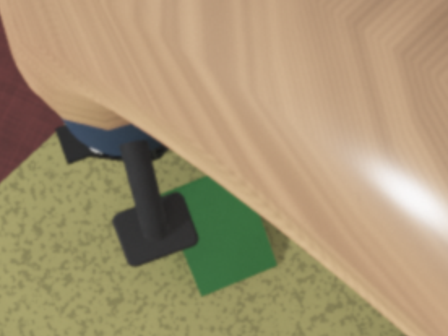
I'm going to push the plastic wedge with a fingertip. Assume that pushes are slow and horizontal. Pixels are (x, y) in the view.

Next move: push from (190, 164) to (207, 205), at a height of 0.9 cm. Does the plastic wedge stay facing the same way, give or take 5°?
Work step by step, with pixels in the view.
In the view, it goes mostly down.
The center of mass is at (215, 219).
The push's line passes through the center of mass.
Pushing down, through the center of mass, slides it with almost no turn.
Answer: Yes.
